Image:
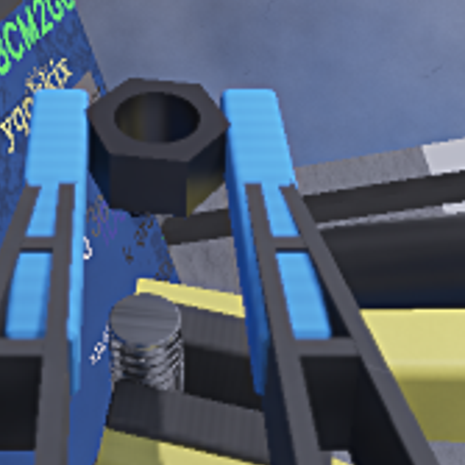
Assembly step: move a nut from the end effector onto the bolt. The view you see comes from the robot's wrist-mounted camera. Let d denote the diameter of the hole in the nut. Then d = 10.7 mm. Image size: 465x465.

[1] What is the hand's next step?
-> Tilt the nut's back end 3 degrees left, pivoting on its leading end. Shift the nut 2.4 mm left and 2.9 mm closer to the camera. Then slide it straight on.
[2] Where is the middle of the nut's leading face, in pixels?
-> (156,172)
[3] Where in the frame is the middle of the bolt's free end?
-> (144,317)
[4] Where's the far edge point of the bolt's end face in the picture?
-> (143,291)
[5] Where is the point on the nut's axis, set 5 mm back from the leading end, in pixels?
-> (156,140)
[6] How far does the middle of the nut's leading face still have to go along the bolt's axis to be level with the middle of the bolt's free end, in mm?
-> 20.7 mm
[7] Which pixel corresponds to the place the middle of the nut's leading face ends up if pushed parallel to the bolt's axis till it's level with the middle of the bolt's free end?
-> (161,300)
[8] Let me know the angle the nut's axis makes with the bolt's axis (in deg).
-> 3 degrees
